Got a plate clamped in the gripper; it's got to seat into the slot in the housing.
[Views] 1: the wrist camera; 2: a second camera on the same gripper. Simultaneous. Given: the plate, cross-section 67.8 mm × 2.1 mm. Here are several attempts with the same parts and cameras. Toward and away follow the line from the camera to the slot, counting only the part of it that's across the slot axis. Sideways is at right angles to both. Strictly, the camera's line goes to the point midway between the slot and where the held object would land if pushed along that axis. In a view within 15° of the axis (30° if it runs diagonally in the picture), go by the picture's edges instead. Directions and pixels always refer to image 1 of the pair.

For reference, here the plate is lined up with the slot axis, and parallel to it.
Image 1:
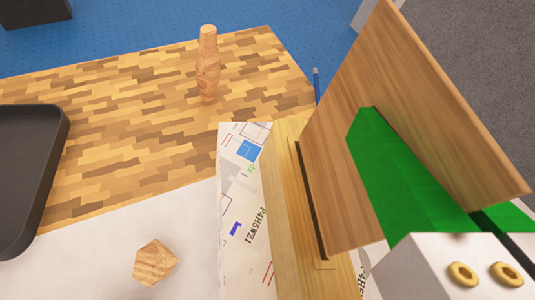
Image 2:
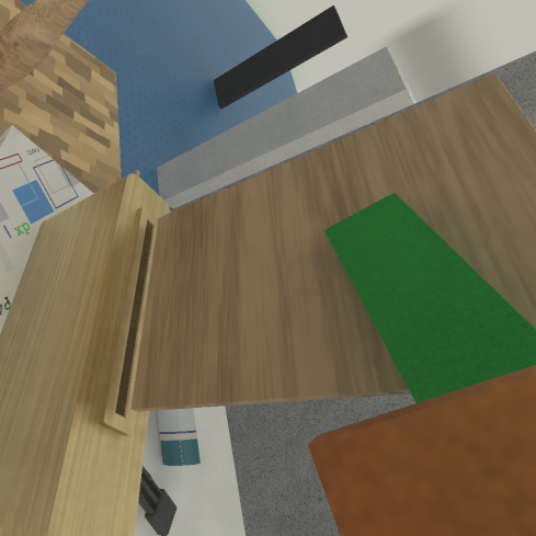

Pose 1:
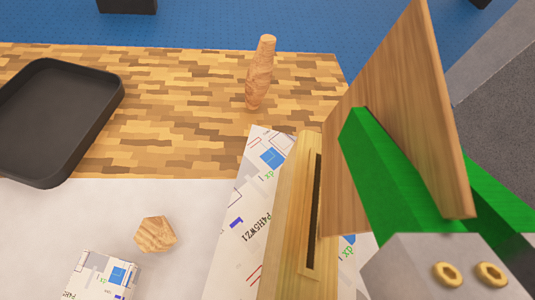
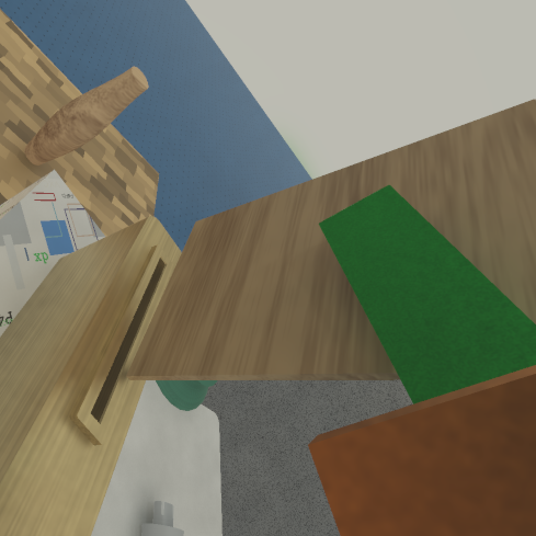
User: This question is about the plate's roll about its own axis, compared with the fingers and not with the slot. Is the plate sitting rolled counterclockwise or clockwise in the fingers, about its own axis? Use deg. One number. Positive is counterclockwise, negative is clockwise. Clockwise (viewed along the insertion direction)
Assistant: -13

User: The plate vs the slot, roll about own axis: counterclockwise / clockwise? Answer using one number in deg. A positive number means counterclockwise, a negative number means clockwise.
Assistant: +6
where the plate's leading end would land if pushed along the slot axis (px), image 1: [317, 181]

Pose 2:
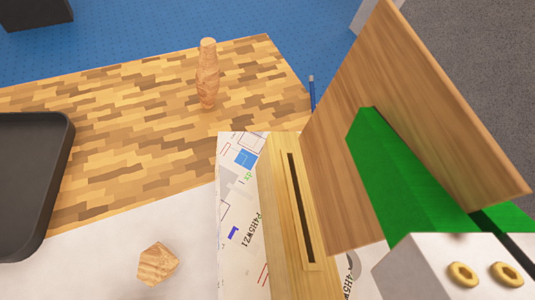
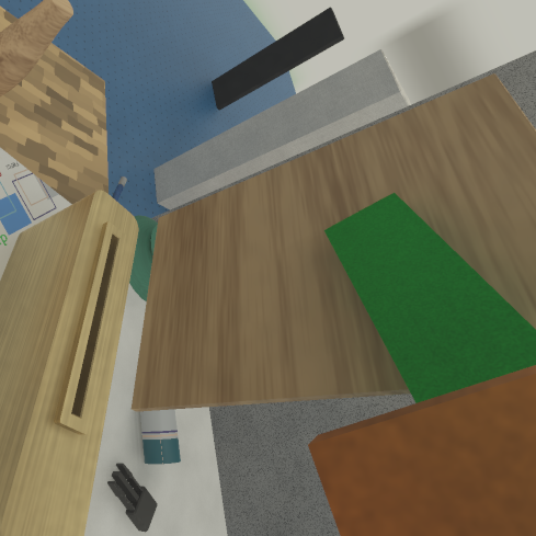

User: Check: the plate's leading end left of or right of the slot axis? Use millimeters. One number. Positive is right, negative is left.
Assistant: +0.1

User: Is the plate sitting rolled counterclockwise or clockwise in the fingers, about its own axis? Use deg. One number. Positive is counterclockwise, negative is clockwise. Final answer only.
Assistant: 0

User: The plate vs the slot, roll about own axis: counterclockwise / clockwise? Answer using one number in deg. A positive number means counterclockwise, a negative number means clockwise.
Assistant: 0

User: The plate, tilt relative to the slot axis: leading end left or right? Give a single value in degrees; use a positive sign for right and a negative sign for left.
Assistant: 0
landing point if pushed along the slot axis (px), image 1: [299, 201]
